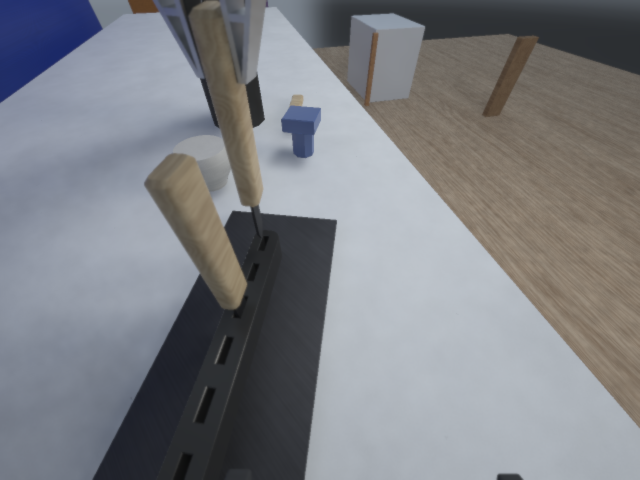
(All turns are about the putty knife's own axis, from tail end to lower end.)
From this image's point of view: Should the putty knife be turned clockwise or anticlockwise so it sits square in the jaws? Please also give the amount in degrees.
Clockwise, 14°

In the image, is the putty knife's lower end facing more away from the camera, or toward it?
Away
